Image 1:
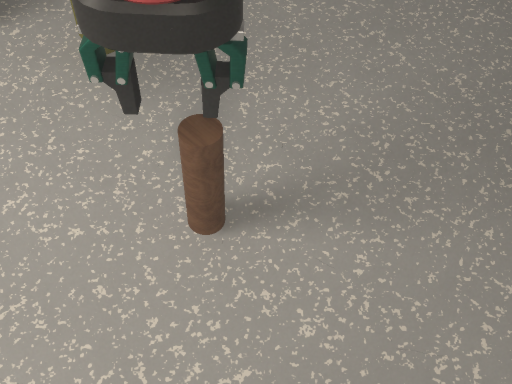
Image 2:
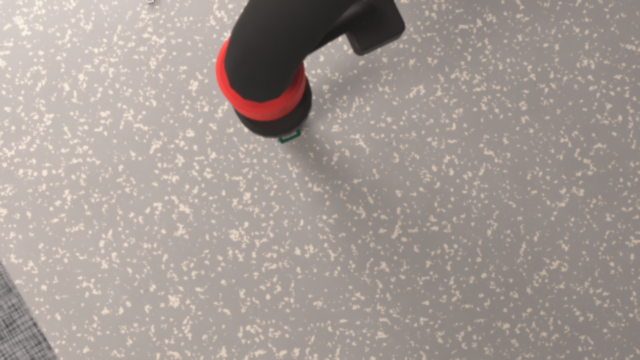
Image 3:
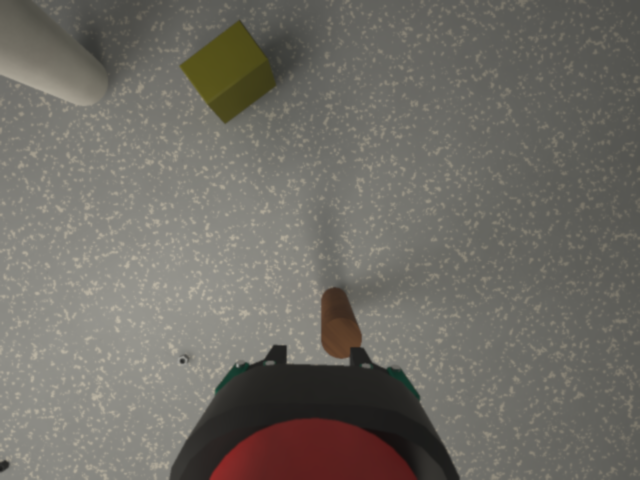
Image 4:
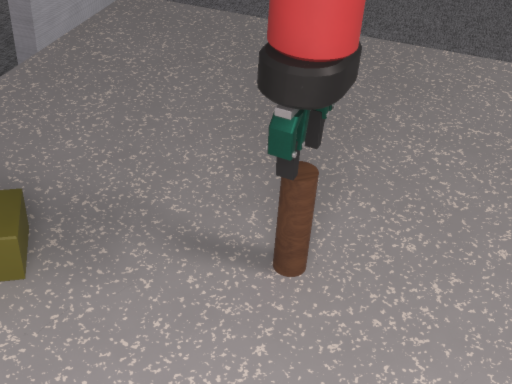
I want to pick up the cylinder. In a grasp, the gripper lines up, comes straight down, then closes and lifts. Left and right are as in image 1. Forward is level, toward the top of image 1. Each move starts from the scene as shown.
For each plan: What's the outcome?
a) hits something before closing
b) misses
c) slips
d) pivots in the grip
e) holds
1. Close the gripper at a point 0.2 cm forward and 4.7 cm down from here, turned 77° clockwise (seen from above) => c
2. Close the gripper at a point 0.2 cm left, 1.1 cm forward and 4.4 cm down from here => a
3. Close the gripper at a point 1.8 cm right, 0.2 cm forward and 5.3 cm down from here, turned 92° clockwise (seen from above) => e
